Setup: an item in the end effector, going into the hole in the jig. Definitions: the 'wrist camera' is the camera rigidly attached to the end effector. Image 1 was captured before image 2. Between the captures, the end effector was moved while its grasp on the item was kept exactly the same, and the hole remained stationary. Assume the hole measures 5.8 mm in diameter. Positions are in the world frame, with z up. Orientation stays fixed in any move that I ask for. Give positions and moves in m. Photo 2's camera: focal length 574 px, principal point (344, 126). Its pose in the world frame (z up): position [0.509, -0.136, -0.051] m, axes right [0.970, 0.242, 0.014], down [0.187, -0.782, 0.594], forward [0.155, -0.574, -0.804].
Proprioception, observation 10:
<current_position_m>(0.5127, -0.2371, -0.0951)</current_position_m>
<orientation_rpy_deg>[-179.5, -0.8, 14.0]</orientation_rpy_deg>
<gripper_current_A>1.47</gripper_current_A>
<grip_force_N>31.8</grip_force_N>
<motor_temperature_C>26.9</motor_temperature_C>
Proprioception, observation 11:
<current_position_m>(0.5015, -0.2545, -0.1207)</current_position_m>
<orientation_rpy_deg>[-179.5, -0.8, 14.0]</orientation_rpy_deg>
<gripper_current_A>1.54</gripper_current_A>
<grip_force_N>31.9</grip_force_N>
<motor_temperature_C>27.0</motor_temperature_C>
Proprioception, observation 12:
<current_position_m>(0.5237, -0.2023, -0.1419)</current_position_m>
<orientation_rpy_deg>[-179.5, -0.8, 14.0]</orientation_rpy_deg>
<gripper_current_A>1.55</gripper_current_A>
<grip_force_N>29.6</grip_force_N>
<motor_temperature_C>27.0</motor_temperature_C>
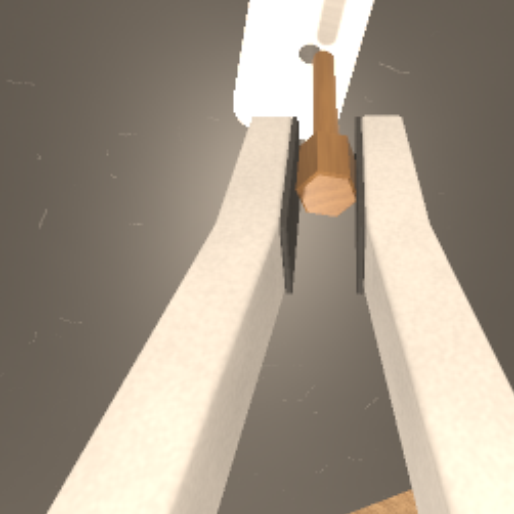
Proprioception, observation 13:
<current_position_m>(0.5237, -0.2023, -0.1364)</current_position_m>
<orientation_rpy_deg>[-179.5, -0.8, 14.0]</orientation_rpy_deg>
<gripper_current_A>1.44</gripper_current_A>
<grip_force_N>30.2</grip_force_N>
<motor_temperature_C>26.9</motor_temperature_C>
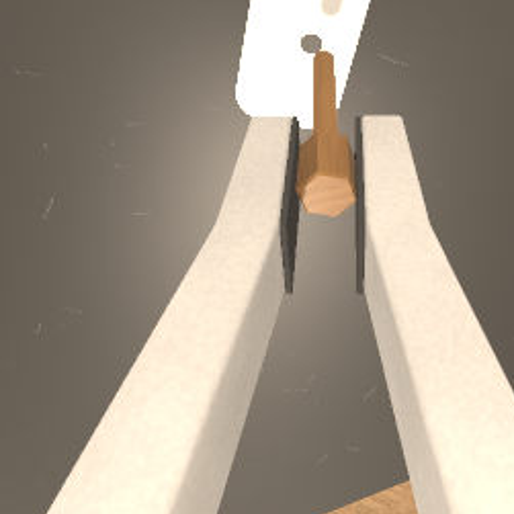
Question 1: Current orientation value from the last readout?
[-179.5, -0.8, 14.0]

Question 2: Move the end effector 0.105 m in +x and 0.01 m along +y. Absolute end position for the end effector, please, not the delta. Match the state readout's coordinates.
(0.6287, -0.1923, -0.1364)

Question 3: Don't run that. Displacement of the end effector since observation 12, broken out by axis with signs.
(0.0000, 0.0000, 0.0055)
